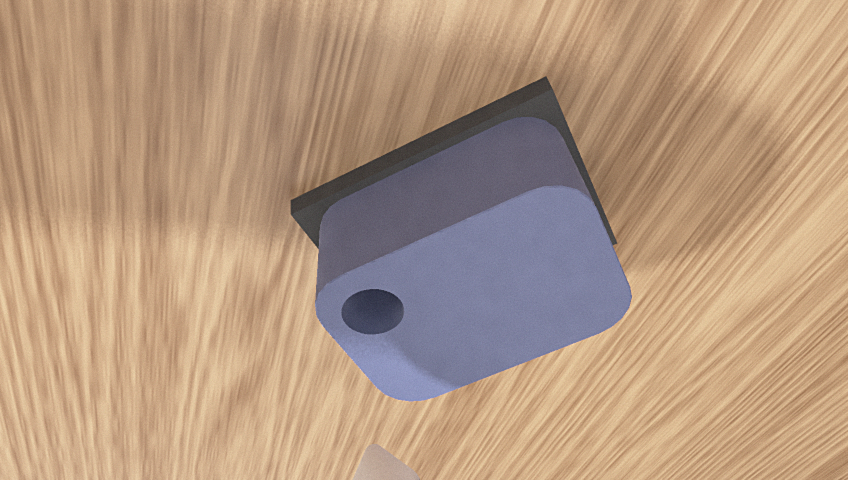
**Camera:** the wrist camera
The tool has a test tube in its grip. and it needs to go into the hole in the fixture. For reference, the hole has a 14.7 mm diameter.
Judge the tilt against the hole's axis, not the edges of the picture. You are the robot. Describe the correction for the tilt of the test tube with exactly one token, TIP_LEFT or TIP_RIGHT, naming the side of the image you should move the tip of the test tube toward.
TIP_RIGHT
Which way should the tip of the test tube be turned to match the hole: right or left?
Right
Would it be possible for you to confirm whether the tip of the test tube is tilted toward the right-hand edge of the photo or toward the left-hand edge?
It is tilted toward the left-hand edge.
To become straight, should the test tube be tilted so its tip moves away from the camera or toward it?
It should be tilted so its tip moves toward the camera.
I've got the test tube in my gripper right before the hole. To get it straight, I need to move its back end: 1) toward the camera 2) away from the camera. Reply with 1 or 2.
2
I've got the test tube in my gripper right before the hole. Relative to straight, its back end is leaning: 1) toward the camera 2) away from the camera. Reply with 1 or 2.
1
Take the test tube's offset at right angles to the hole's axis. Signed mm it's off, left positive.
1 mm
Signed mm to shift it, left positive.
-1 mm
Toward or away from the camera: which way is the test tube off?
Away from the camera
